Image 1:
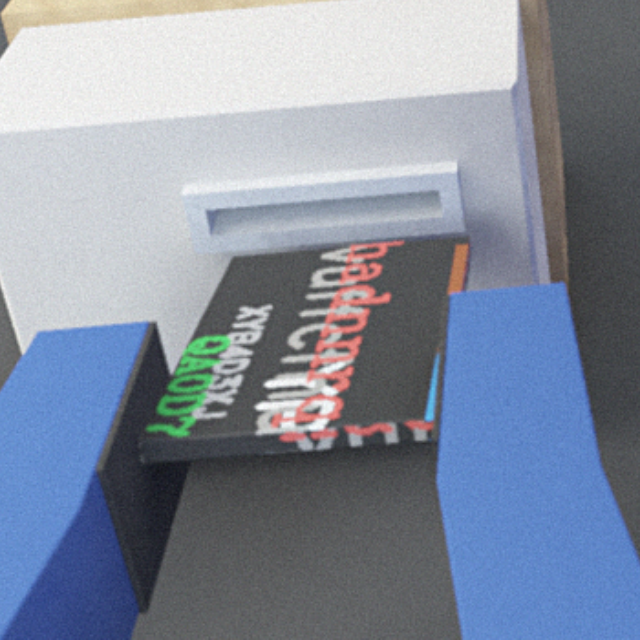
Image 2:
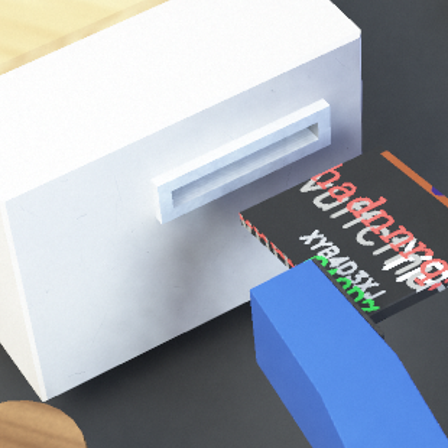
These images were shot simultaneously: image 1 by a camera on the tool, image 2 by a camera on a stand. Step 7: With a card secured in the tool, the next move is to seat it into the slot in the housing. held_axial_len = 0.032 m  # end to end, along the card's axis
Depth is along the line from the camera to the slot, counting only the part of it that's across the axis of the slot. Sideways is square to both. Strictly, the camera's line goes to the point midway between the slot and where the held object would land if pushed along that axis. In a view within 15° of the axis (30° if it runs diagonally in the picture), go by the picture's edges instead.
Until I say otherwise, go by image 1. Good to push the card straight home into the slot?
Not yet. Swing the card's tail end 4 degrees right and 10 degrees farther from the camera, pivoting on its leading end. Shift the card 3.7 mm left and 3.4 mm farther from the camera. Then guide it straight in.
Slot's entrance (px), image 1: [324, 213]
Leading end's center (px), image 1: [352, 255]
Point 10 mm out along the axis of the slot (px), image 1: [311, 271]
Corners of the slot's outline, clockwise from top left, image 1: [204, 209], [439, 189], [443, 216], [210, 236]
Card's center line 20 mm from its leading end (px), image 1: [317, 360]
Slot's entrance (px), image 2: [246, 164]
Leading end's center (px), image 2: [310, 183]
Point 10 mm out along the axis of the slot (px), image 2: [281, 204]
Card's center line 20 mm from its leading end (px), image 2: [385, 247]
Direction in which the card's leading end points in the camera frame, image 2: [-0.45, -0.52, 0.73]
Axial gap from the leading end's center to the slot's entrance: 10.7 mm
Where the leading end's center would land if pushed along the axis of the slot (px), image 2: [271, 142]
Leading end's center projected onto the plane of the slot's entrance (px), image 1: [363, 193]

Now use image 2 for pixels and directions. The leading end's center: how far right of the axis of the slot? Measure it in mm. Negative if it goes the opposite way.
5.0

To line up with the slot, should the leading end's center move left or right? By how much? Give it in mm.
5.0 mm left
